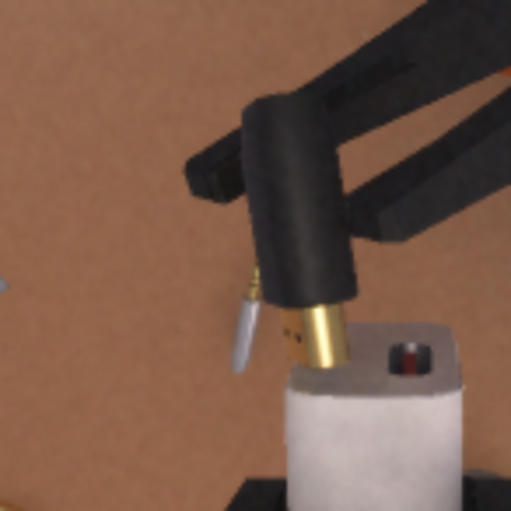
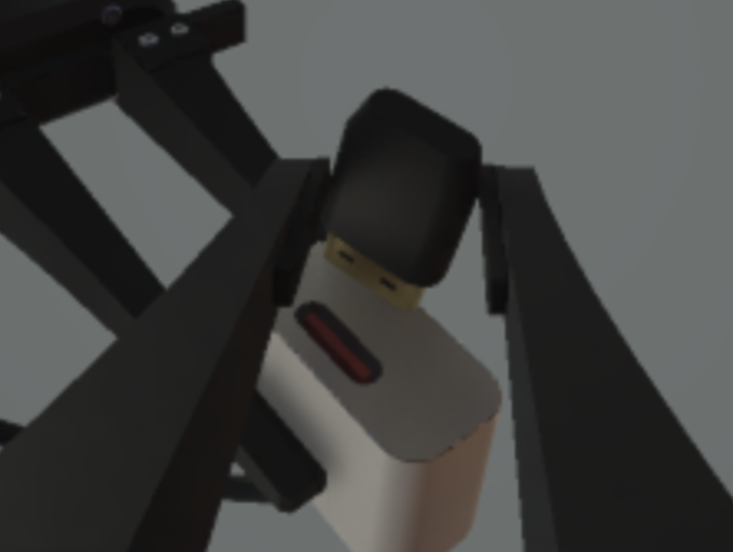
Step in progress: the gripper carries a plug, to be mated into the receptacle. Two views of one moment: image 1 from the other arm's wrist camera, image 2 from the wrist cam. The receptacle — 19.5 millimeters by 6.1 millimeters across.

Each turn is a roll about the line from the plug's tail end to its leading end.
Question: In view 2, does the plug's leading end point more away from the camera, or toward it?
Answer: away
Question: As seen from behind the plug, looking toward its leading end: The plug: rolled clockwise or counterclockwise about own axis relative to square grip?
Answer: clockwise
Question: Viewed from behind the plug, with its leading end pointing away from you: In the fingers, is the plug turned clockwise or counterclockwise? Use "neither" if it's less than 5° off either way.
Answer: clockwise
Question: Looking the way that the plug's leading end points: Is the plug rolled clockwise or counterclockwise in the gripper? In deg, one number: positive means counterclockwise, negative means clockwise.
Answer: -29.0
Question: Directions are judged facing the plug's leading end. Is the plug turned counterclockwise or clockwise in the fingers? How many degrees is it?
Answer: counterclockwise, 29.0°
